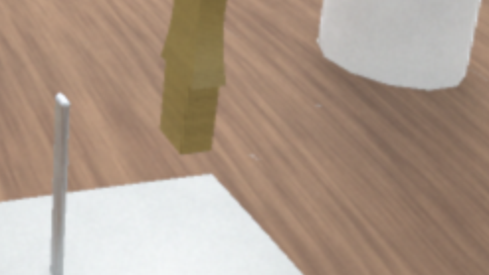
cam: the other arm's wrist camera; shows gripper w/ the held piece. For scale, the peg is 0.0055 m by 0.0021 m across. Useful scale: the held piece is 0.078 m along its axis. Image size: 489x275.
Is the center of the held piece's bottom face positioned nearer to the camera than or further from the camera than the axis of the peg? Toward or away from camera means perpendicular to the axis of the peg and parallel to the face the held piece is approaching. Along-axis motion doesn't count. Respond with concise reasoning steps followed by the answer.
Lower end at x=185, y=140, peg at x=62, y=98
Gap along the axis ≈ 2.6 mm
Pushed straight on, it lands at x=183, y=152
Its miss has a component of 44.4 px nearer to the camera
Scale that way ≈ 2.09 px/mm
Offset = 44.4 / 2.09 = 21.2 mm
=> nearer

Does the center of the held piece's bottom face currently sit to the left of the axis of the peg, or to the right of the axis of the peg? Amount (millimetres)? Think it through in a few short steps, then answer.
Lower end at x=185, y=140, peg at x=62, y=98
Gap along the axis ≈ 2.6 mm
Pushed straight on, it lands at x=183, y=152
Its miss has a component of 124.4 px to the right
Scale that way ≈ 4.86 px/mm
Offset = 124.4 / 4.86 = 25.6 mm
=> 25.6 mm right
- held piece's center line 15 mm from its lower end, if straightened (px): x=191, y=69
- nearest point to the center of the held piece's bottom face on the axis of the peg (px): x=62, y=87
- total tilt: 4 degrees
